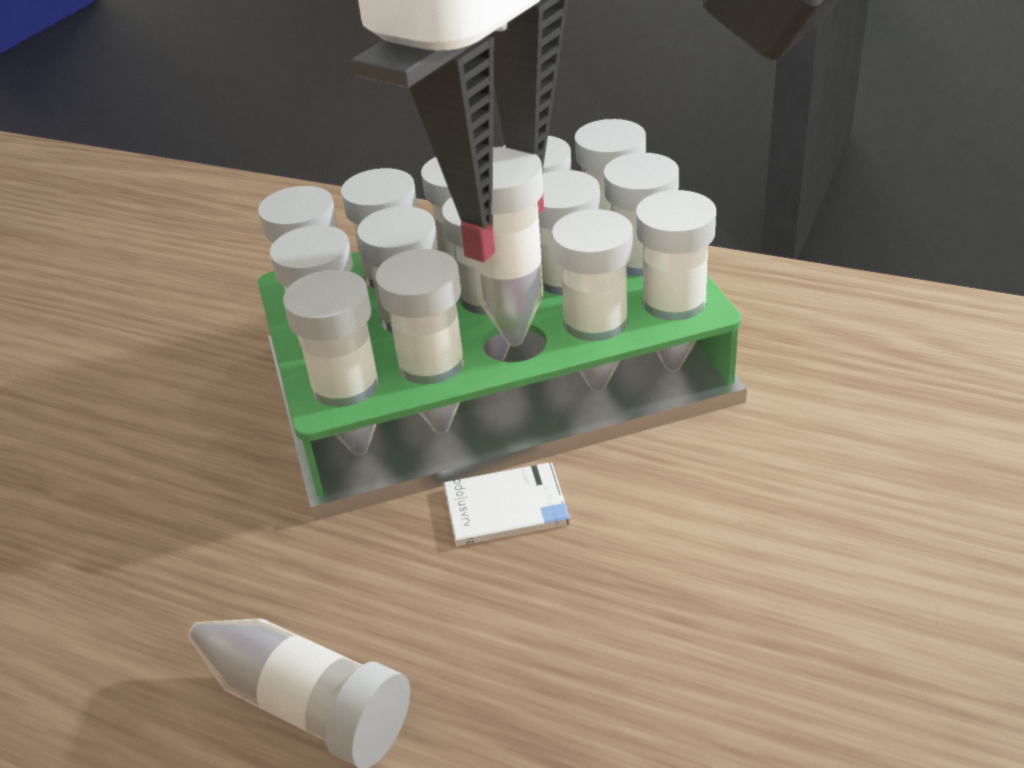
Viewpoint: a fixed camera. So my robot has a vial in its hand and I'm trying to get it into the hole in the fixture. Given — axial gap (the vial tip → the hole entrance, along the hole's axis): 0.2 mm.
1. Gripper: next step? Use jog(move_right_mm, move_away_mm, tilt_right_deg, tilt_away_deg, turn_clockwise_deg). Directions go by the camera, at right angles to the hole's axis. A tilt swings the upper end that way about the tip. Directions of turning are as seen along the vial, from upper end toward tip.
jog(-0.1, -0.2, 0, 0, 0)
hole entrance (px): (514, 342)
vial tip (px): (514, 341)
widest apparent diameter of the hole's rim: 65 px
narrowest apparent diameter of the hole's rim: 39 px
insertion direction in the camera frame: [0.07, 0.77, 0.63]
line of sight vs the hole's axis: 53°
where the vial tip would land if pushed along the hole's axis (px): (514, 341)
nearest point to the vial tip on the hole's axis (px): (514, 341)
